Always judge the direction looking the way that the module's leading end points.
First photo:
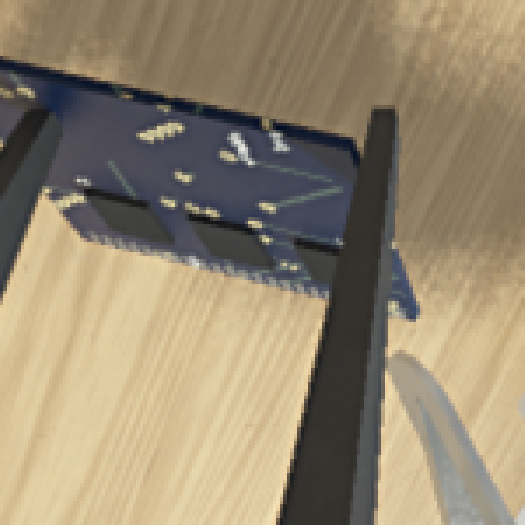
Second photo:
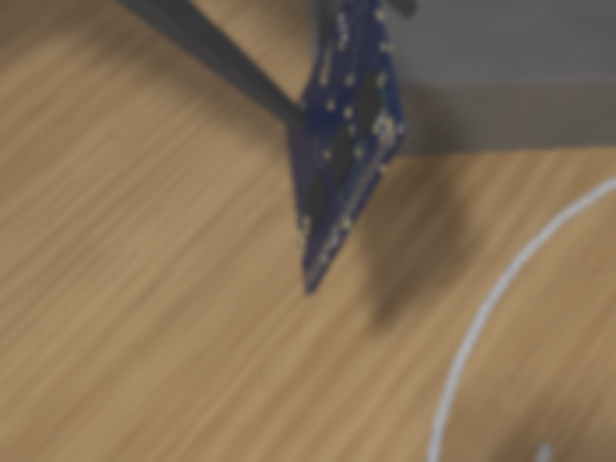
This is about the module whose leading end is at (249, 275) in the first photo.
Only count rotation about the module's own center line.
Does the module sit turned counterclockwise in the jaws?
no
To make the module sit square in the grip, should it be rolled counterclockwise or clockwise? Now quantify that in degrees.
counterclockwise, 15°
